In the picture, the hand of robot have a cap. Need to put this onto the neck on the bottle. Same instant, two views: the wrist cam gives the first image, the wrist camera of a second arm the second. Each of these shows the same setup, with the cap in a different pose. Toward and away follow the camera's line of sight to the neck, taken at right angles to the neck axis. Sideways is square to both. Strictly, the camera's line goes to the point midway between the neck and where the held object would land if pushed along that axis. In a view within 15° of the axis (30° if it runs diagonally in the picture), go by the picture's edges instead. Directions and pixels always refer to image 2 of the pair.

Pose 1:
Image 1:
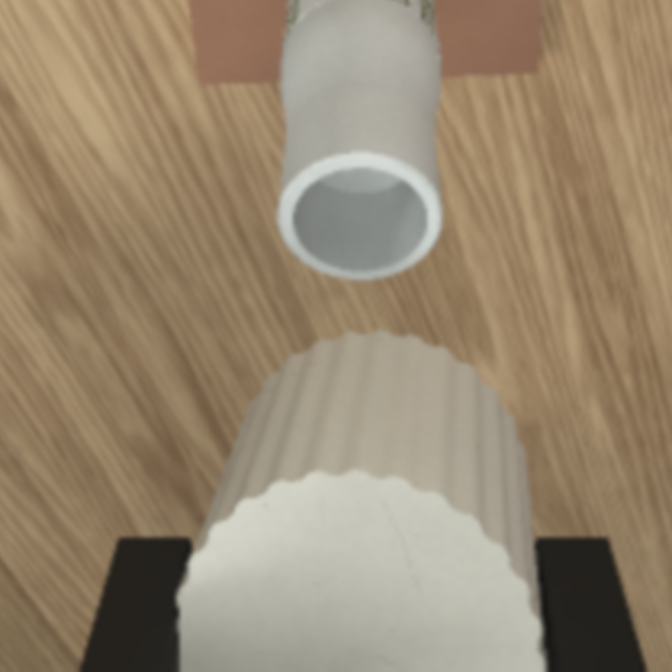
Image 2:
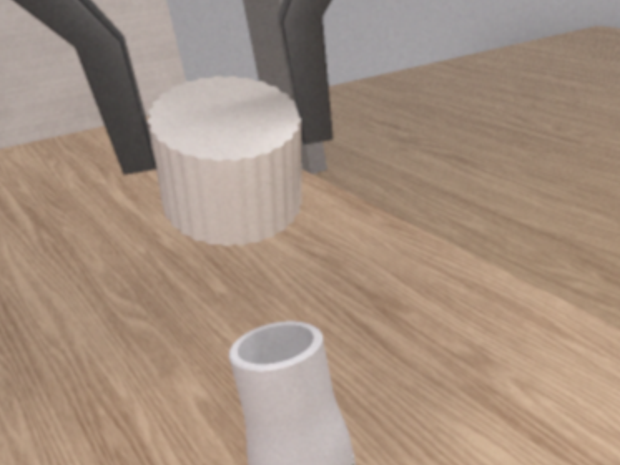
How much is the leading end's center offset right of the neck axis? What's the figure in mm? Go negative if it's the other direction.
-2.2

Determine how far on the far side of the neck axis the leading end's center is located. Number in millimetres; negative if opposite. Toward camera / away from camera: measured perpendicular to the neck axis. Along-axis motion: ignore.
-5.2

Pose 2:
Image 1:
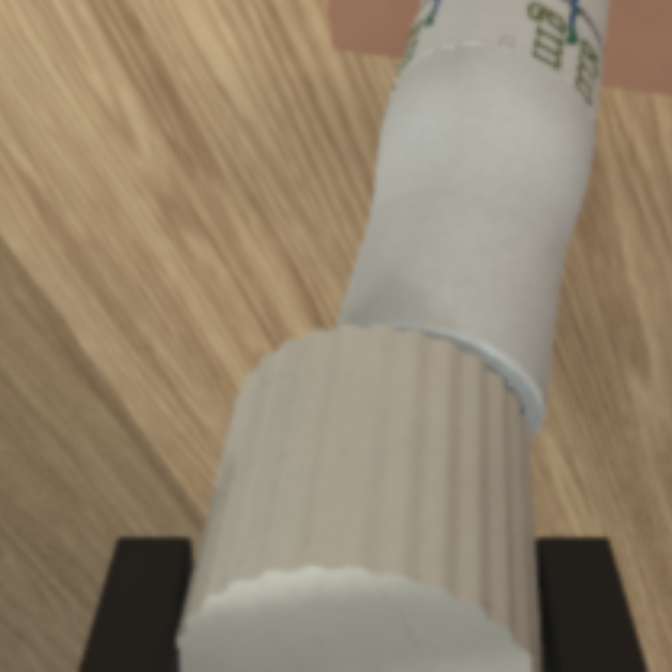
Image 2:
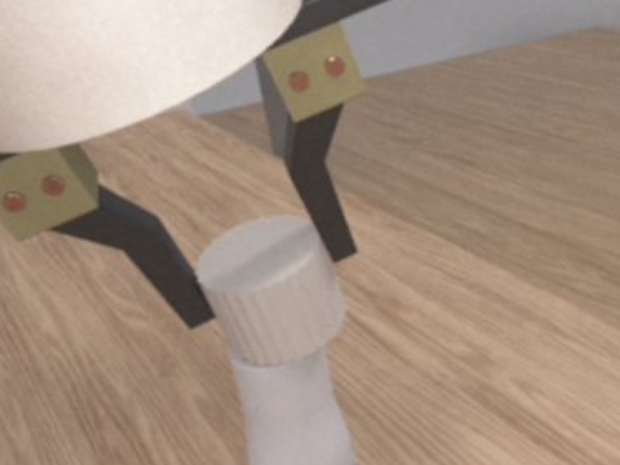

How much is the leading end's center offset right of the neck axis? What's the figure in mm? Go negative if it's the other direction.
4.3
